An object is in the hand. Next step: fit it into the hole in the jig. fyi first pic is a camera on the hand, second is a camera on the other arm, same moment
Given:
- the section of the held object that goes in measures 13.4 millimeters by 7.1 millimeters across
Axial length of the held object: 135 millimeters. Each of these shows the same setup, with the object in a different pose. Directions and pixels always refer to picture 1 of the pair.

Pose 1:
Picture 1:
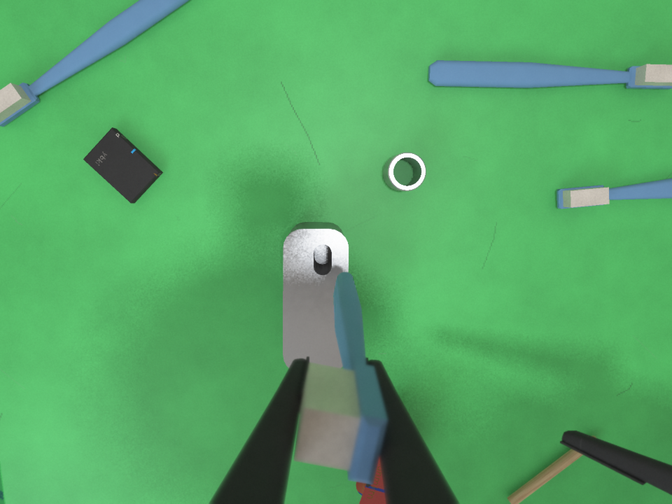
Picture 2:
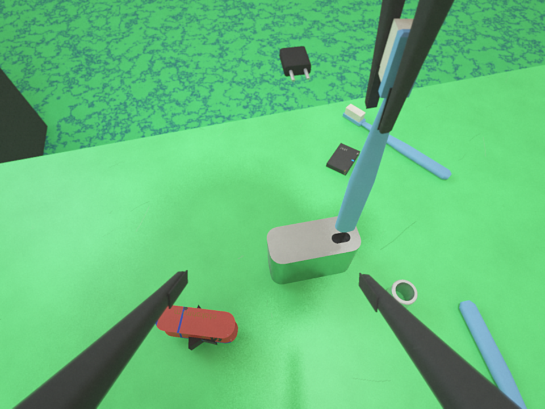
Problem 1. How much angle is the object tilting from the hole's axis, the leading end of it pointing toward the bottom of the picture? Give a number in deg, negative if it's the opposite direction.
0
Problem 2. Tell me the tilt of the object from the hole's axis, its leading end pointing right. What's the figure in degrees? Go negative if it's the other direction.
1
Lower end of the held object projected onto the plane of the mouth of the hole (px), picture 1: (340, 273)
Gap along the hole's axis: 32.3 mm

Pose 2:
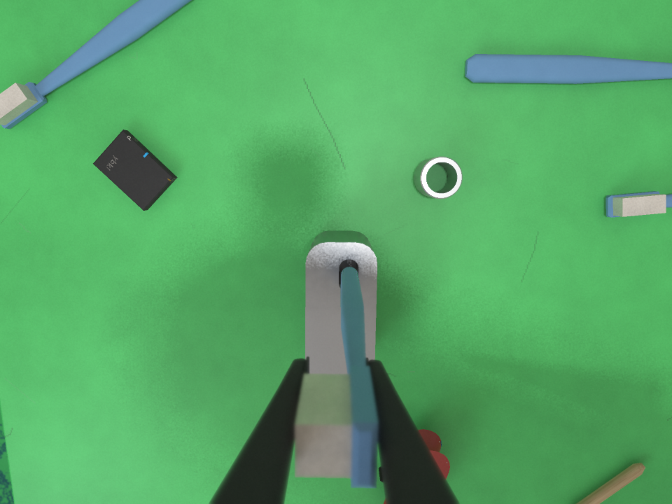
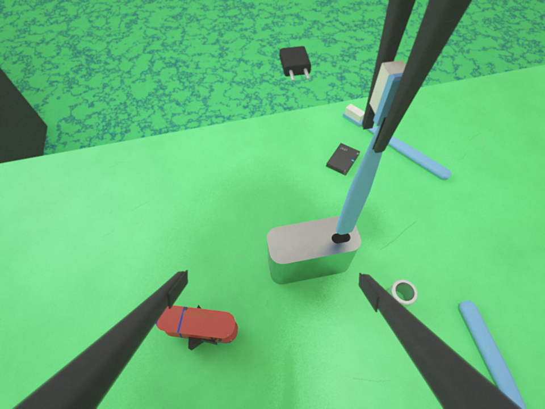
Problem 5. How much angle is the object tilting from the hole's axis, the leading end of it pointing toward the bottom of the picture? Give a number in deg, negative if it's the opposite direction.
0
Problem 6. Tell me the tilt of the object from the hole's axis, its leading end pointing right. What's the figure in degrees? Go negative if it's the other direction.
0
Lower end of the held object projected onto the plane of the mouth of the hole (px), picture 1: (348, 276)
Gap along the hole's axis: 10.4 mm

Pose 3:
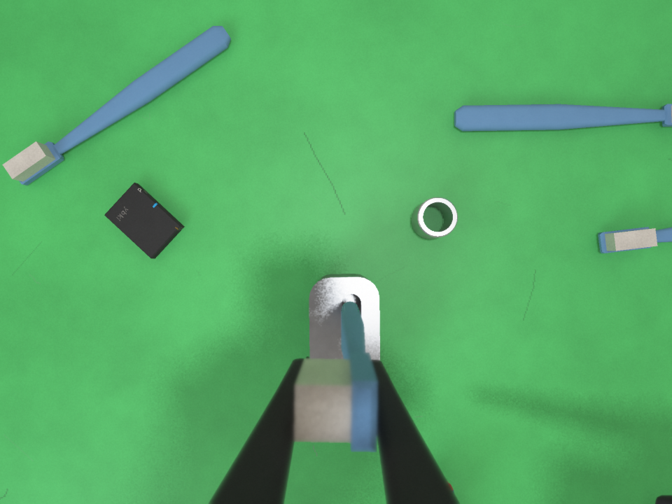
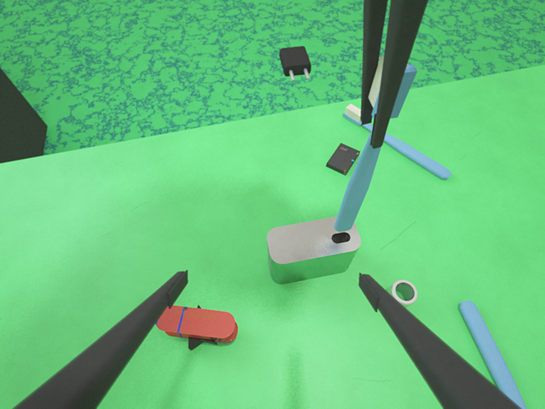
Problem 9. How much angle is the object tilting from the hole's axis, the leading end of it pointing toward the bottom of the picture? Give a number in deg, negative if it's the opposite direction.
0
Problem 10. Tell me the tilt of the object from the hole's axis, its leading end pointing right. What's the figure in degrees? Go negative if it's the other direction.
0
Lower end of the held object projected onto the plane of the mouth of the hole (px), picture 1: (349, 313)
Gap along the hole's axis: 12.9 mm
